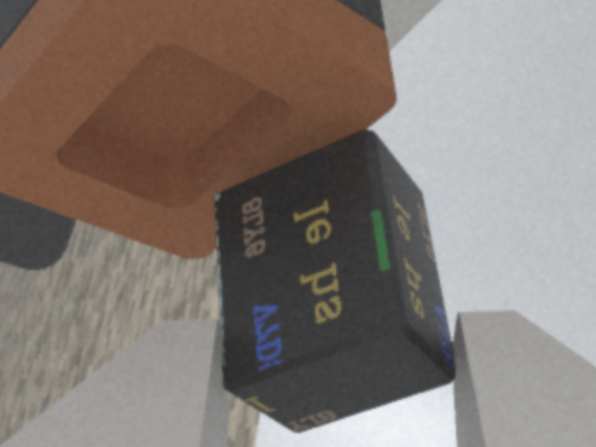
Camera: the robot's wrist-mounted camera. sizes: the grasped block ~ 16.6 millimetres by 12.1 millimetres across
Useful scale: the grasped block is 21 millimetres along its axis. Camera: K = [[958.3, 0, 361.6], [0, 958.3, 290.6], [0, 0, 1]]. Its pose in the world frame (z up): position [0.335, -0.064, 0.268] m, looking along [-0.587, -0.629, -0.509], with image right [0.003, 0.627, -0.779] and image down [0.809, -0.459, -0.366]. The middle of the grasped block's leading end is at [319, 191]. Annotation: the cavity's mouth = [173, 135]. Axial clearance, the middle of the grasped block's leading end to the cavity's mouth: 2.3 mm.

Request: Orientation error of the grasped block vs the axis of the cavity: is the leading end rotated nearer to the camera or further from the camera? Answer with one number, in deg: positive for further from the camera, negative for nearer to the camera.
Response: 1
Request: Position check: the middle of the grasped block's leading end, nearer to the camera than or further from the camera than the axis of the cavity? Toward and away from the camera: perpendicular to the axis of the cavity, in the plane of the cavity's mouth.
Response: further
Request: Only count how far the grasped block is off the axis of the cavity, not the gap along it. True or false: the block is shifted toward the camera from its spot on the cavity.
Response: False
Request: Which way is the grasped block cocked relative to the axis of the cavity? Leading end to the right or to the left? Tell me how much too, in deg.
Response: left, 1°
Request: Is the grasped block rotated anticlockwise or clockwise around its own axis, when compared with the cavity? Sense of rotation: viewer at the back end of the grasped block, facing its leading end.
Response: clockwise
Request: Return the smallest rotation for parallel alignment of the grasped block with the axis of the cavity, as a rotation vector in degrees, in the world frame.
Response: [0, 0, -1]
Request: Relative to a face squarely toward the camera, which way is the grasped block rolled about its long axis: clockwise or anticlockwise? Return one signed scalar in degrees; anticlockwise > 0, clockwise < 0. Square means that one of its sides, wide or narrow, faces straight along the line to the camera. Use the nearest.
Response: 25
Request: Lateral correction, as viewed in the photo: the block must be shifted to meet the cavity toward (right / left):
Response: Left
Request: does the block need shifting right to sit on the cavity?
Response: no
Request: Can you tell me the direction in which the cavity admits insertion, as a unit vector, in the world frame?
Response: [-0.99, 0.00, 0.13]
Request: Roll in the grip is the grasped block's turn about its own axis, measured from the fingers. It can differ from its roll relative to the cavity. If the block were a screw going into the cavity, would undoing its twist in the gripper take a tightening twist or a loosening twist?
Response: It would take a tightening twist of 27 degrees.
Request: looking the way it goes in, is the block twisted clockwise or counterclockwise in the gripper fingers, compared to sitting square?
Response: counterclockwise
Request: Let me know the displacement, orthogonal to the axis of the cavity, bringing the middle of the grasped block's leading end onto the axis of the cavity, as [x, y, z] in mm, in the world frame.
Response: [1.9, -2.4, 14.0]
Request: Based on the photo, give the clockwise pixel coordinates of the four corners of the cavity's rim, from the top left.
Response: [163, 36], [301, 108], [180, 213], [47, 160]
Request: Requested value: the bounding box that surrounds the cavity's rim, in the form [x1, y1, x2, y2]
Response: [47, 36, 301, 213]
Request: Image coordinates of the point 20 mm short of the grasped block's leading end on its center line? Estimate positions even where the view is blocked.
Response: [343, 381]
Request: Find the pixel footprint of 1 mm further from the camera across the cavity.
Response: 7.6
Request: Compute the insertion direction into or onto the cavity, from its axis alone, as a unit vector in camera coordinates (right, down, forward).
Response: [-0.11, -0.85, 0.51]
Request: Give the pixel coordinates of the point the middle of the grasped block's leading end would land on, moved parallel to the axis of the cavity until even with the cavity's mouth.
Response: [317, 172]
